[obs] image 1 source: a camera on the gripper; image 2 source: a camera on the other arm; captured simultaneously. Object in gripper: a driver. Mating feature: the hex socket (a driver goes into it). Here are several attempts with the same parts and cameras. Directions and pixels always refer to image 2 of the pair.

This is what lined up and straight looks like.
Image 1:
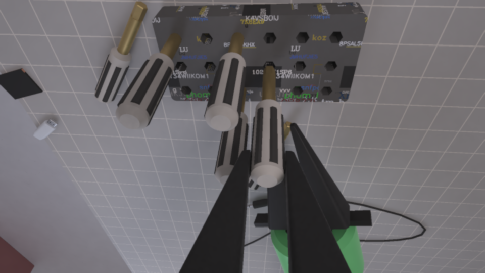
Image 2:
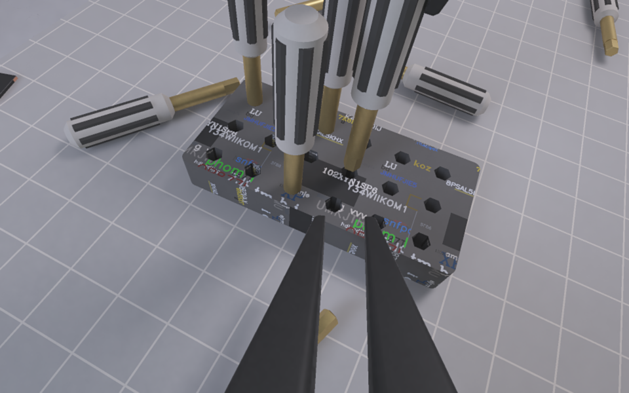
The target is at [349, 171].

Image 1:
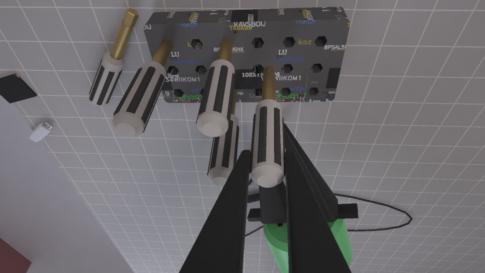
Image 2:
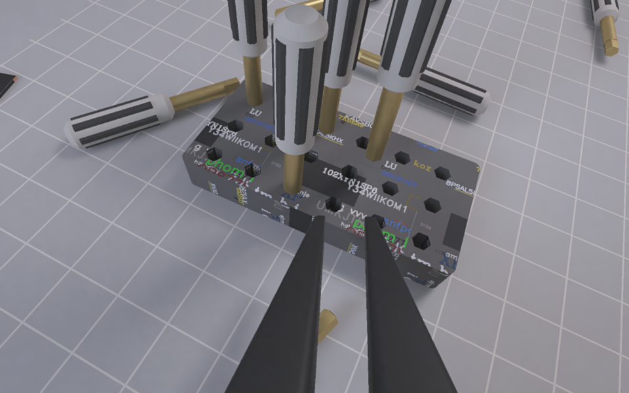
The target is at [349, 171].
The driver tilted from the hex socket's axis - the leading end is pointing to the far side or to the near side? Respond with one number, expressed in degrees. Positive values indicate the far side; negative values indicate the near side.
-2
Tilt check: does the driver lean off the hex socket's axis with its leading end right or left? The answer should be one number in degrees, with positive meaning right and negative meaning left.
1
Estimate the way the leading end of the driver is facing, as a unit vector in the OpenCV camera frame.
[-0.06, 0.55, 0.83]

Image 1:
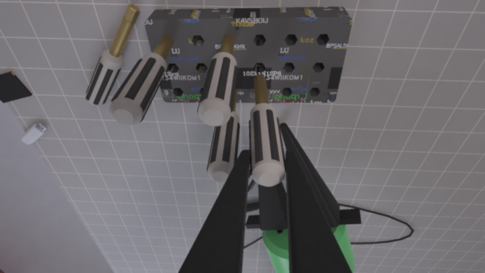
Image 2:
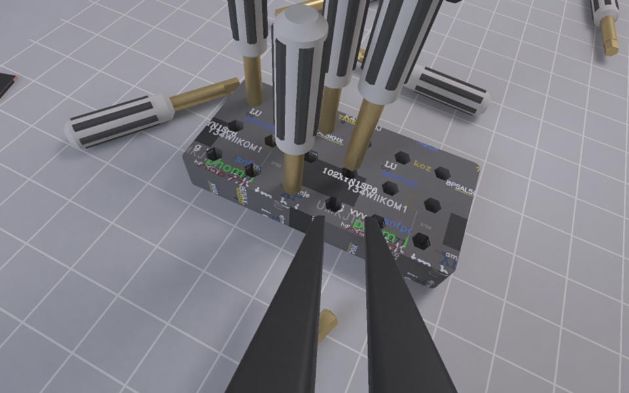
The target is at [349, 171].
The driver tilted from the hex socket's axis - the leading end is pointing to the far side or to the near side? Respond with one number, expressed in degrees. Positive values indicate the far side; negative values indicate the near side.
-2
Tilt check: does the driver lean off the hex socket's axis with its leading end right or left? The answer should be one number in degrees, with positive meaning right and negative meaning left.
-3
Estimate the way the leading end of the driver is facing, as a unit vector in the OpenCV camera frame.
[-0.13, 0.53, 0.84]

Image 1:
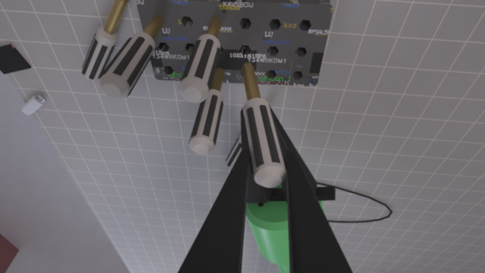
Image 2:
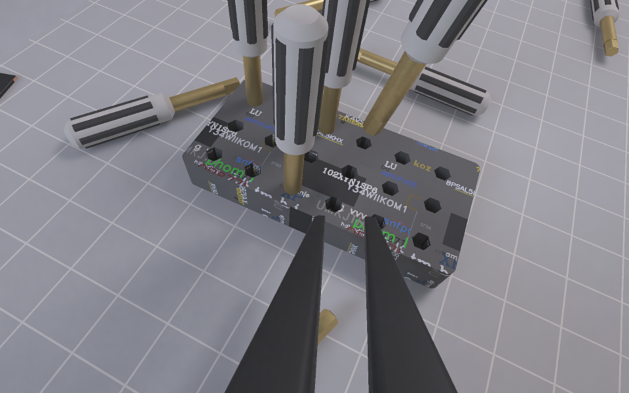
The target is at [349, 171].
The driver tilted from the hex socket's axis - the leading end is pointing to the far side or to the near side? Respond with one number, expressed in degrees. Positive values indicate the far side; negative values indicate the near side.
2
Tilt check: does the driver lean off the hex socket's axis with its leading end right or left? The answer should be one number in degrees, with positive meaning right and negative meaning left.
-10
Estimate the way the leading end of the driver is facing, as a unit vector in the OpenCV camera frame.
[-0.23, 0.43, 0.87]

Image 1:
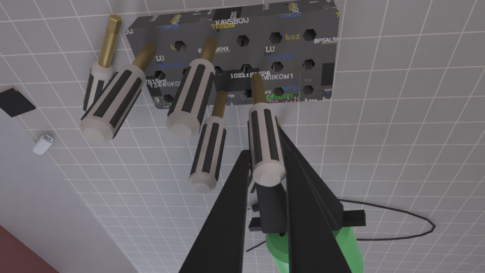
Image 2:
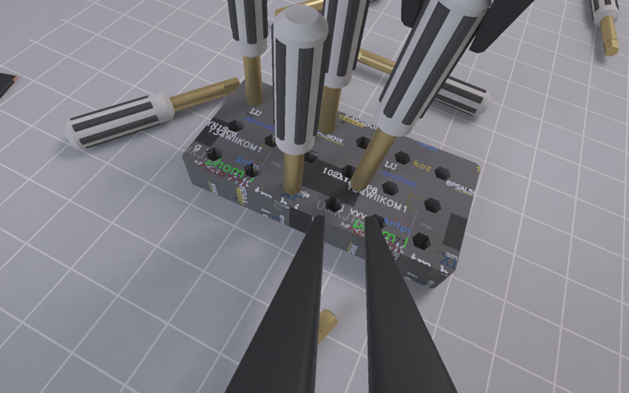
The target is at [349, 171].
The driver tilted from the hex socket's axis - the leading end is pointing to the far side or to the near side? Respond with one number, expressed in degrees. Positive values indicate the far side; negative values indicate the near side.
-3
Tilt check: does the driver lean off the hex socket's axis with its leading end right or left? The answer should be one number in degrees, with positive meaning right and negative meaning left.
-7
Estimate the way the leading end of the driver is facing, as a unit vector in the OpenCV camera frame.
[-0.20, 0.51, 0.83]
